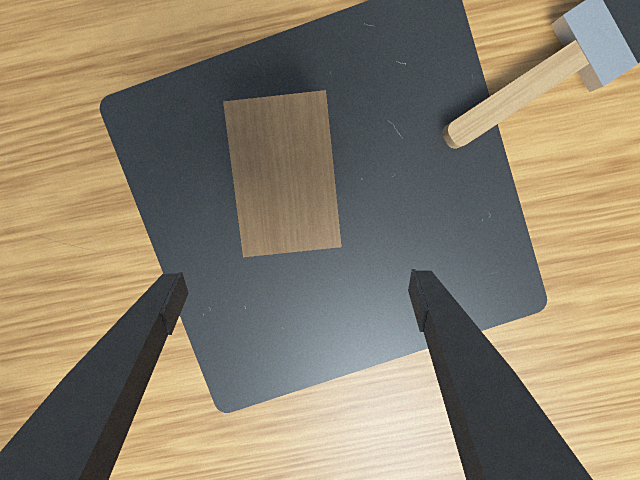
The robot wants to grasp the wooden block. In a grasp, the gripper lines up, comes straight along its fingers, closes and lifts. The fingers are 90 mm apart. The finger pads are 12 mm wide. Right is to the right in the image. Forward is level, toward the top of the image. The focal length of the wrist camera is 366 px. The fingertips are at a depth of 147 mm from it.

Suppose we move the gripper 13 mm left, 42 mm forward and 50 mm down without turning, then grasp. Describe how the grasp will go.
The fingers miss it, and close on air.

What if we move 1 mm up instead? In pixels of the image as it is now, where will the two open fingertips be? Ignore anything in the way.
[184, 283] and [410, 280]

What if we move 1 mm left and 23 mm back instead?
[185, 338] and [406, 335]

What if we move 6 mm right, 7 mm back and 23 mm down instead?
[216, 286] and [409, 284]

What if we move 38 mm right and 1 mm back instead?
[280, 283] and [504, 281]

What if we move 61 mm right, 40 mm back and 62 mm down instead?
[332, 326] and [487, 324]

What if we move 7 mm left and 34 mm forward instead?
[165, 198] and [394, 195]

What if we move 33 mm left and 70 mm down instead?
[174, 256] and [326, 254]

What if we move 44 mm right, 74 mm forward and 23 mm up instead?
[287, 69] and [571, 64]
